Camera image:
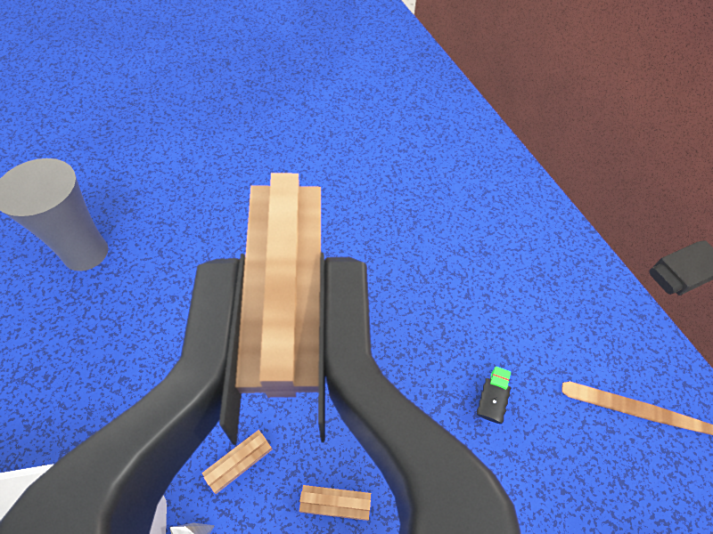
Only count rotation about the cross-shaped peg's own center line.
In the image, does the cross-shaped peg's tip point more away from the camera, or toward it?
Away
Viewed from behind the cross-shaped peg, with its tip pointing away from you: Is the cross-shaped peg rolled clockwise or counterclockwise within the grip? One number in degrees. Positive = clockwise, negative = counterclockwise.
+2.7
